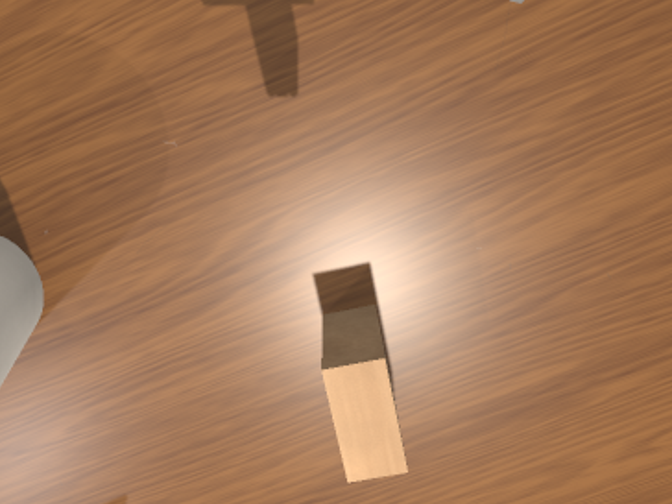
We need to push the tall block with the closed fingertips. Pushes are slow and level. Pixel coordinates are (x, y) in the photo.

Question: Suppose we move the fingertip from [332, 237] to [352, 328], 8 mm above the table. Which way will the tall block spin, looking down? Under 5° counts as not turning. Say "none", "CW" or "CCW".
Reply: none
